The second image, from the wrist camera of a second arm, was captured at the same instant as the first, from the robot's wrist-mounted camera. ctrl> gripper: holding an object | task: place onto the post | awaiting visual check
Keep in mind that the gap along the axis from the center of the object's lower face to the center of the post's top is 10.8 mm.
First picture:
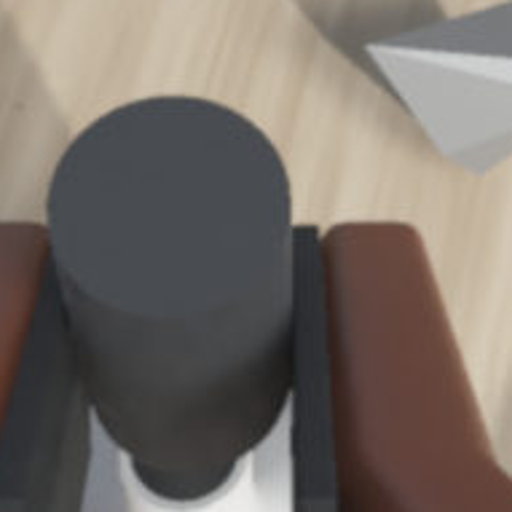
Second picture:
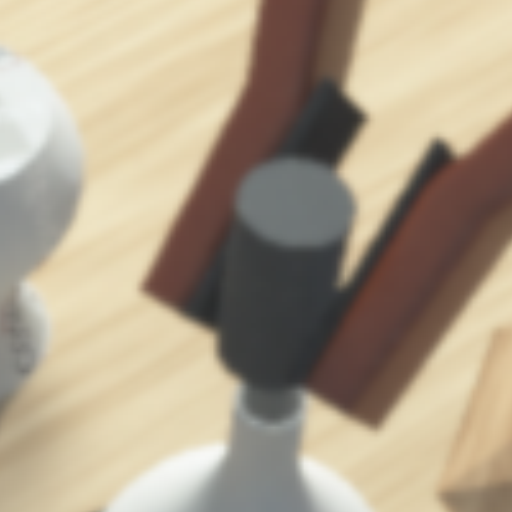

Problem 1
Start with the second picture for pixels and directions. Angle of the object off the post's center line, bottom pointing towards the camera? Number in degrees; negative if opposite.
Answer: 2

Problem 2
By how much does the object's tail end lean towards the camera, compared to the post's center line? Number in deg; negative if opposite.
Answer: -2

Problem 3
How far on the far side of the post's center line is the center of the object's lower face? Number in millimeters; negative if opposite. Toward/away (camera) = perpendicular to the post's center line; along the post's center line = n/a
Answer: -0.6

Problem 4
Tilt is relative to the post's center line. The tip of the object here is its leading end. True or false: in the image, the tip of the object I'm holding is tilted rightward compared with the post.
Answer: False

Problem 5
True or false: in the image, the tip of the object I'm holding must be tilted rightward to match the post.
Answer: True
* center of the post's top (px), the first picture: x=183, y=447
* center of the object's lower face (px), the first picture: x=190, y=373
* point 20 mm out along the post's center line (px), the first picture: x=172, y=332
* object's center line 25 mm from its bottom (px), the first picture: x=170, y=214
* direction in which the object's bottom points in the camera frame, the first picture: [0.01, 0.58, 0.81]
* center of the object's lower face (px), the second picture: x=269, y=350
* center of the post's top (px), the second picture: x=271, y=400
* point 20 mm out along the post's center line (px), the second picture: x=286, y=300
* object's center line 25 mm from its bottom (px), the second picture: x=295, y=212
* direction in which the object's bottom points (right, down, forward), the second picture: [-0.04, 0.56, 0.83]
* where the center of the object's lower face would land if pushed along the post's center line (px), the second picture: x=261, y=402
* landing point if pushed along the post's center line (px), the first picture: x=195, y=431
